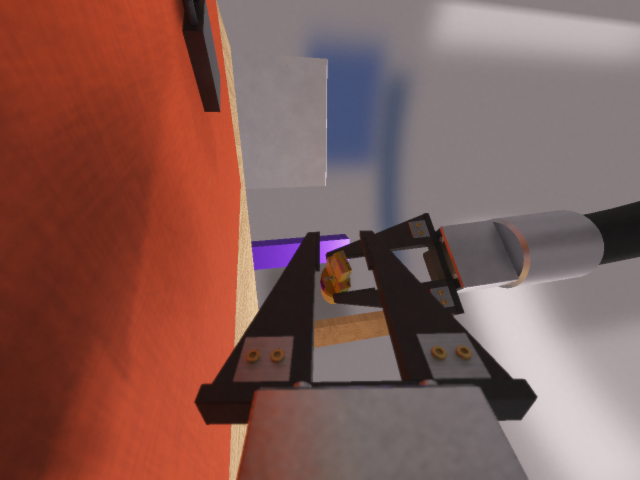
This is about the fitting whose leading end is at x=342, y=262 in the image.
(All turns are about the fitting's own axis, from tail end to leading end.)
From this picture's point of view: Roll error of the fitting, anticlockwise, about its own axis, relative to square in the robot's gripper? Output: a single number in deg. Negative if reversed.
11.6
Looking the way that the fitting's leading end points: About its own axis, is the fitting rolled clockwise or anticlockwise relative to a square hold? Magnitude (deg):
clockwise, 11.6°
